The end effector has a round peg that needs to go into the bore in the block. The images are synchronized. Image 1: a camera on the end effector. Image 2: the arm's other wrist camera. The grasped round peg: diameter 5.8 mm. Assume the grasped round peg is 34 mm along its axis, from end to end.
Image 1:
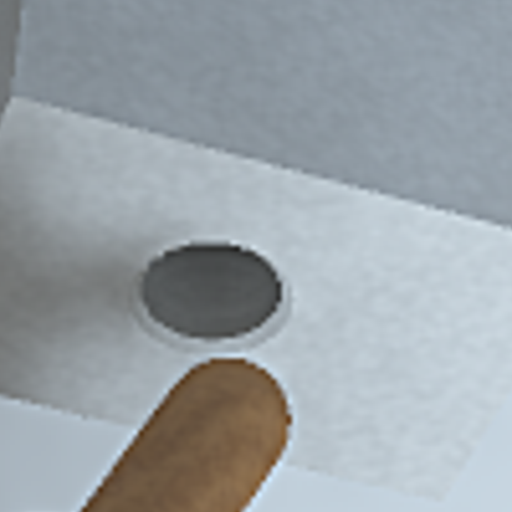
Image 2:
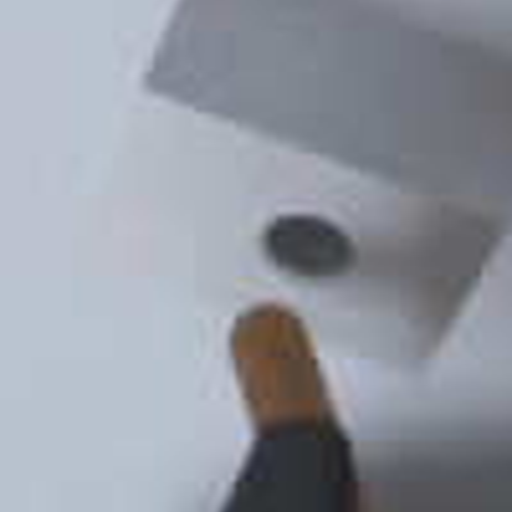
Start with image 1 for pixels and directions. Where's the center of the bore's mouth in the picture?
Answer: (211, 300)
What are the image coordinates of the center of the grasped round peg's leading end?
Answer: (256, 380)
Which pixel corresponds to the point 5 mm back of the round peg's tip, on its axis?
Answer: (202, 455)
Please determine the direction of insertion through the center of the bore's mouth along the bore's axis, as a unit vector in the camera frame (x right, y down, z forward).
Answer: [-0.04, -0.60, 0.80]
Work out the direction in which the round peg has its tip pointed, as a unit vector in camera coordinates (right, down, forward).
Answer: [0.42, -0.52, 0.74]
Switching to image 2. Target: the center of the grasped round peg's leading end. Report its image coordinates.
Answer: (259, 314)
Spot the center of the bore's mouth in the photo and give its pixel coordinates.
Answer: (305, 250)
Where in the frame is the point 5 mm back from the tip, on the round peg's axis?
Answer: (275, 365)
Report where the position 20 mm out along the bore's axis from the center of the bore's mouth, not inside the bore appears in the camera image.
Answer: (240, 465)
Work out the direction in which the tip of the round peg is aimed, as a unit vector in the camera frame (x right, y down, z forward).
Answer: [-0.36, -0.59, 0.73]
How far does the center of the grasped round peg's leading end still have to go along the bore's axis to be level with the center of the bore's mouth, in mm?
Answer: 6 mm
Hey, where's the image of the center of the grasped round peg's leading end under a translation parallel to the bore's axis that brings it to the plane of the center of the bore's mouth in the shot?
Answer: (277, 256)
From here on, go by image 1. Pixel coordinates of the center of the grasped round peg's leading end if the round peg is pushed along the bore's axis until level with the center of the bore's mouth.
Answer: (258, 285)
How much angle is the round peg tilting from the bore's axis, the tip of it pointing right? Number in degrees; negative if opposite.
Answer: +27
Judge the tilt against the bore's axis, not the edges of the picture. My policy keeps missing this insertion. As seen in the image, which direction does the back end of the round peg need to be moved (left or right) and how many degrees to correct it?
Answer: Right, 27 degrees
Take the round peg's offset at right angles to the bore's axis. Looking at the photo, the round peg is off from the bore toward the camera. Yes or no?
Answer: Yes
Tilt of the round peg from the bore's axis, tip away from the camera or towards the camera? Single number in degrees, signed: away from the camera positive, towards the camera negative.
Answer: 0
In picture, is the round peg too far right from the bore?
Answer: Yes
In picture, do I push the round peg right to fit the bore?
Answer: No
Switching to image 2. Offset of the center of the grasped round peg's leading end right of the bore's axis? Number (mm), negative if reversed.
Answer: -2
